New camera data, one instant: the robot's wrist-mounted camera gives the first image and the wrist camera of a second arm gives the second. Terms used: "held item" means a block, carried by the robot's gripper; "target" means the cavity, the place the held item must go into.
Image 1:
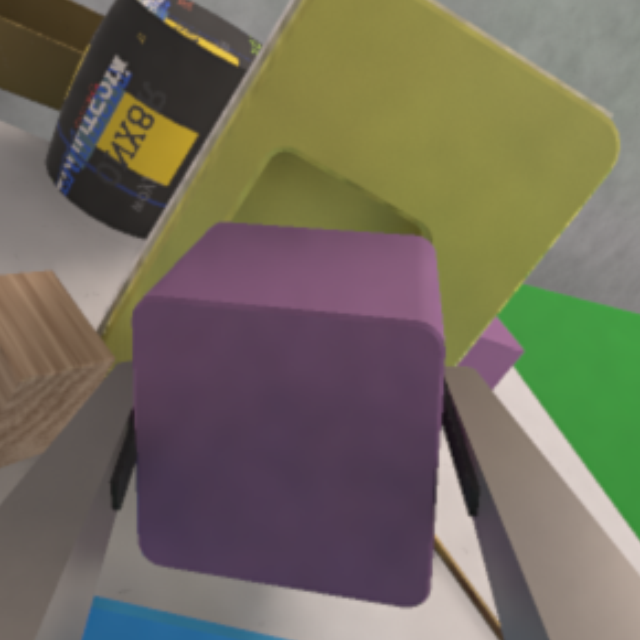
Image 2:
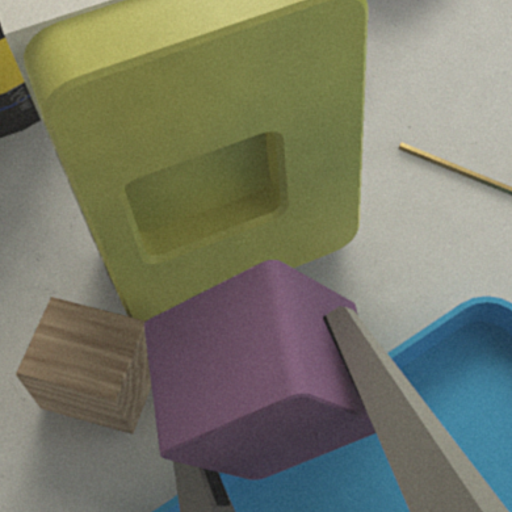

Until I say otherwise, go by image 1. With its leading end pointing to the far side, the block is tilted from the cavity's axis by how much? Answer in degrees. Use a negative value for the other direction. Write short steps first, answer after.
Leading end at [315, 335]
30 mm back along its center line: [289, 422]
If it were straight, that would be at [320, 442]
The difference has a component of 18.3 px to the near side
At about 5.2 px/mm, that's 18.3 / 5.2 = 3.5 mm
Its back end leans asin(3.5 / 30) = 7° that way, so its leading end points to the far side
=> +7
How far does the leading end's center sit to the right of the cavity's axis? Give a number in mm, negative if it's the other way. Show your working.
Leading end at [315, 335], cavity at [308, 262]
Gap along the axis ≈ 43.4 mm
Pushed straight in, it lands at [311, 242]
Its miss has a component of 3.6 px right
Scale that way ≈ 3.73 px/mm
Offset = 3.6 / 3.73 = 1.0 mm
=> +1.0
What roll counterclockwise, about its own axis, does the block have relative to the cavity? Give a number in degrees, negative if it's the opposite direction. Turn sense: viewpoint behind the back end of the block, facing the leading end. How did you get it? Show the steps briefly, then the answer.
Across its leading end, its midline runs from [210, 325] to [427, 347]
Matched to the cavity, that would run from [224, 274] to [408, 398]
So it's rolled about 31° counterclockwise
=> +31
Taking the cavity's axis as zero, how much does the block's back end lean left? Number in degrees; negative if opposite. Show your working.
Leading end at [315, 335]
30 mm back along its center line: [289, 422]
If it were straight, that would be at [320, 442]
The difference has a component of 30.2 px left
At about 6.23 px/mm, that's 30.2 / 6.23 = 4.8 mm
Its back end leans asin(4.8 / 30) = 9° that way, so its leading end points right
=> +9
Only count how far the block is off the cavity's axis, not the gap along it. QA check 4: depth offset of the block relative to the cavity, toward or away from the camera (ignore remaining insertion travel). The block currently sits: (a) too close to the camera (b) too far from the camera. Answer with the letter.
a
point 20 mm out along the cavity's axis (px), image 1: [310, 301]
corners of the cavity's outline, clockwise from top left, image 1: [278, 147], [431, 236], [335, 367], [189, 288]
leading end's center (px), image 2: [252, 313]
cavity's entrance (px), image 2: [210, 201]
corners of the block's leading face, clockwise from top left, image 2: [140, 323], [272, 256], [357, 304], [235, 360]
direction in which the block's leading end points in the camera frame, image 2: [-0.20, -0.82, 0.53]
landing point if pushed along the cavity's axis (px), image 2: [200, 194]
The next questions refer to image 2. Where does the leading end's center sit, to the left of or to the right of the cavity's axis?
left
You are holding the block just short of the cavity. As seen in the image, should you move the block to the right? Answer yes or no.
Yes
